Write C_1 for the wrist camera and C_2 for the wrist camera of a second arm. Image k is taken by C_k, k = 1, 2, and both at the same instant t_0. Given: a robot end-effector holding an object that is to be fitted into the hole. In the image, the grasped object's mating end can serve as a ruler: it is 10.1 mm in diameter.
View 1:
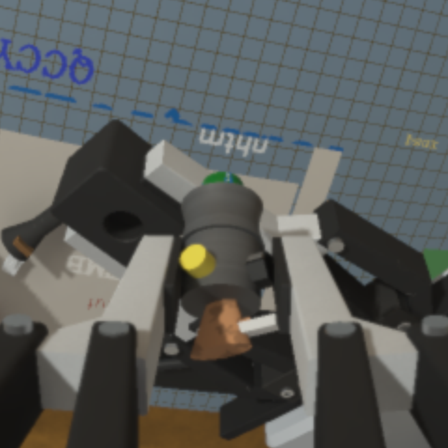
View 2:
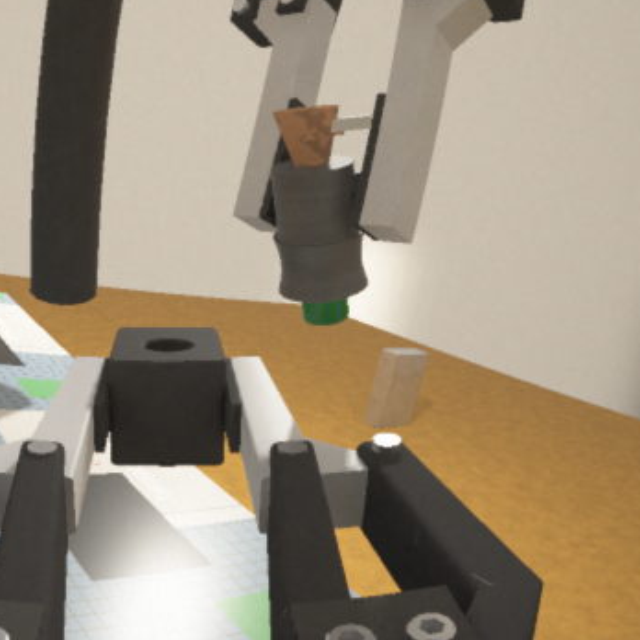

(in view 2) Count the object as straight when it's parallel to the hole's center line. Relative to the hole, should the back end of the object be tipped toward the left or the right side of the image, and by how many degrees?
Toward the right side, 7 degrees
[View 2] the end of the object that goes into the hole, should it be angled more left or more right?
left
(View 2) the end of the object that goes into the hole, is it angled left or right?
right
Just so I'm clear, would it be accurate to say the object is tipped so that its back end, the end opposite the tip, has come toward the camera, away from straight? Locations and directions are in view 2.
Yes
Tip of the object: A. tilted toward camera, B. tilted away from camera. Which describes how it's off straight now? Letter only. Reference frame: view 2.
B
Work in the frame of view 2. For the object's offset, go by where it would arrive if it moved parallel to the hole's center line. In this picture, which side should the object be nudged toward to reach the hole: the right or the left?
It should be nudged toward the left.
